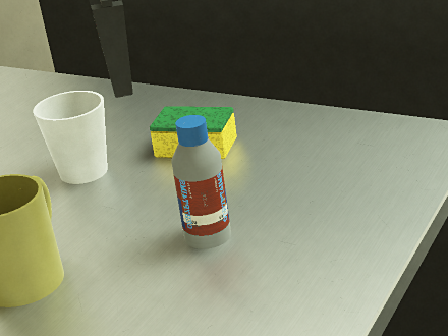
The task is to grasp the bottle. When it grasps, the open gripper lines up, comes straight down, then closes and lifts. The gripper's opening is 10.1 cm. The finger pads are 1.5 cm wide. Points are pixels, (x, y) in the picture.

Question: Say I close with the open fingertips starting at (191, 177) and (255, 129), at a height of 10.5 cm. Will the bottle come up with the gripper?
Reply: No
